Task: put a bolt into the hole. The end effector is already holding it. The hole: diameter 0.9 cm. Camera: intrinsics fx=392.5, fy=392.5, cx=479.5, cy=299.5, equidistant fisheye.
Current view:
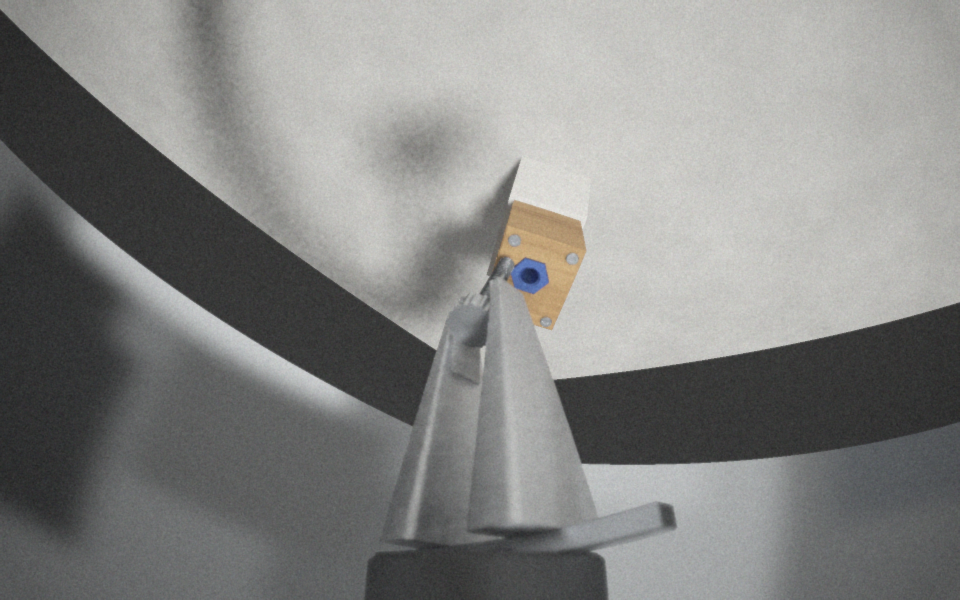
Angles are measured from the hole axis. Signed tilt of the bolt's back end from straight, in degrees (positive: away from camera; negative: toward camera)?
-2°

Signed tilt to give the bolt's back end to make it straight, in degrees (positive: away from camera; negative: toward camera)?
+2°

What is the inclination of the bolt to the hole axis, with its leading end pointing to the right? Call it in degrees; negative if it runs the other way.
+7

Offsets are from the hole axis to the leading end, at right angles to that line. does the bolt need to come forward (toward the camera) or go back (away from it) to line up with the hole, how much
back, 6 mm

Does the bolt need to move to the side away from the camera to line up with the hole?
Yes

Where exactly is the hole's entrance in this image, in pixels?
(529, 277)

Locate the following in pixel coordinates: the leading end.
(506, 263)

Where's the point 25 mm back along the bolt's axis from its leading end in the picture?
(493, 287)

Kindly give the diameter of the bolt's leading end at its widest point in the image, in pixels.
16

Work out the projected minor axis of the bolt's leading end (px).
14

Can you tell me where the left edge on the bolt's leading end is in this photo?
(499, 262)

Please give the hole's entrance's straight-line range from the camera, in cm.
19.5 cm

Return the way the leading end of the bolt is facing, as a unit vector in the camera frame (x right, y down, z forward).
[0.28, -0.48, 0.83]

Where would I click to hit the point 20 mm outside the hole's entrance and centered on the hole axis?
(527, 298)

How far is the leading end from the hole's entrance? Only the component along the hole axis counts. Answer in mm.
2 mm

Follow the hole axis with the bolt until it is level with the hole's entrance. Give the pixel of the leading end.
(507, 261)
